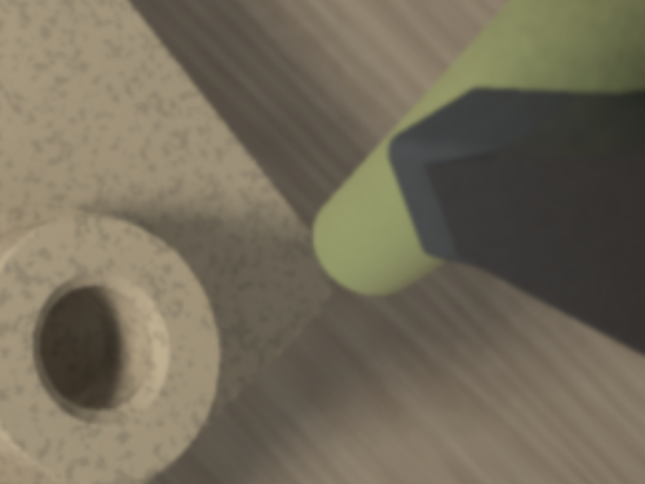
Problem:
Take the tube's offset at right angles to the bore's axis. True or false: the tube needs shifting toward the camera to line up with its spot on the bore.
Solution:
True
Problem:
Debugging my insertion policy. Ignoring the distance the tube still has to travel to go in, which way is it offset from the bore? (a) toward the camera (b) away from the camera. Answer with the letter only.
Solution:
b
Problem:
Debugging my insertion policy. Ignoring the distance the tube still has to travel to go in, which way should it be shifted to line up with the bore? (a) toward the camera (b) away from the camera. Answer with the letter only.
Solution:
a
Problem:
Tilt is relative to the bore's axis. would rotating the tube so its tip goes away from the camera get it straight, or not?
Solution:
no
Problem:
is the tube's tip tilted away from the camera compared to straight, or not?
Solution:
yes
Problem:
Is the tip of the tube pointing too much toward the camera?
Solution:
No
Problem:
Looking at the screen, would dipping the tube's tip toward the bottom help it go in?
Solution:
No
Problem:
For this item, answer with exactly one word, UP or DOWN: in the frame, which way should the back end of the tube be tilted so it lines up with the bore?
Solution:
DOWN
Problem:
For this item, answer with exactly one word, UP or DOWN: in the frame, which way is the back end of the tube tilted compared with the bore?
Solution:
UP
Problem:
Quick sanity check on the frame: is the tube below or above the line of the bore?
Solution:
Above
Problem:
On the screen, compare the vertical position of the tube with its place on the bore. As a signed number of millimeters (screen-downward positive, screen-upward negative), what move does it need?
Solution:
+8.3 mm
